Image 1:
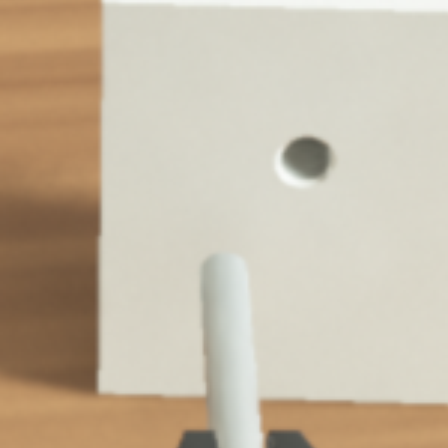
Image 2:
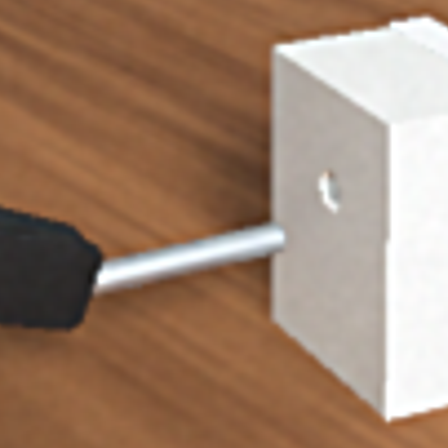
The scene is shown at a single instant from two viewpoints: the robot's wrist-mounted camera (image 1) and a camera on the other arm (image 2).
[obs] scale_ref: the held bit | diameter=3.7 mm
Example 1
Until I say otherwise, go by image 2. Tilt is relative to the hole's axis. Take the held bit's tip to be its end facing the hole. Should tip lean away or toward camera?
toward

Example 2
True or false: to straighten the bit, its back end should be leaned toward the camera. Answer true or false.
false

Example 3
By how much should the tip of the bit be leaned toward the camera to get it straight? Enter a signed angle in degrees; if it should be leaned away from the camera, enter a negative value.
2°

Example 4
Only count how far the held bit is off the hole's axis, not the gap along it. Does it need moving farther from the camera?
No.

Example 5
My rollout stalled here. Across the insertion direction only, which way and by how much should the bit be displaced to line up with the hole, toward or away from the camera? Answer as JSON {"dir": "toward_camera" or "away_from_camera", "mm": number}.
{"dir": "toward_camera", "mm": 8.7}

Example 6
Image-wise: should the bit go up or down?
Up

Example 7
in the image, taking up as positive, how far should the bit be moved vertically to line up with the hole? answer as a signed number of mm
+4.3 mm

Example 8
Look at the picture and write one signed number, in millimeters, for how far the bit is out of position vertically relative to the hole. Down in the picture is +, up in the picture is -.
+4.3 mm

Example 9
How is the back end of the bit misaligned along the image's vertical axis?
Tilted down

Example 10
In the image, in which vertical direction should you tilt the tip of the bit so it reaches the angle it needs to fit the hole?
Down
